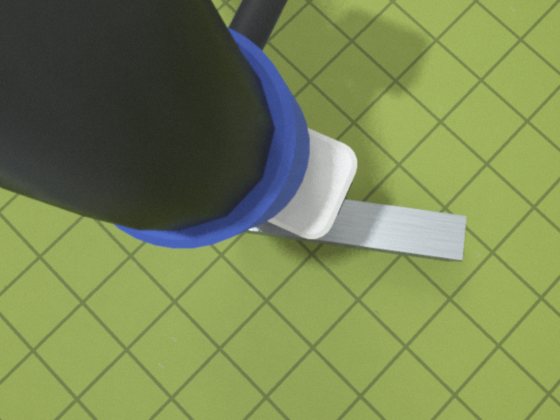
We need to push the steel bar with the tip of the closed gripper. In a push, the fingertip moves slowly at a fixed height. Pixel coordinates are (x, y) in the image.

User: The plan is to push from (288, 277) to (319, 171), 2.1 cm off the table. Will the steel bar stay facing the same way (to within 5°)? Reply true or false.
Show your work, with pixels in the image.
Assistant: In the image, it goes mostly up.
The center of mass is at (346, 224).
The push's line passes left of the center of mass.
Pushing up, left of the center of mass, turns it clockwise.
Answer: false
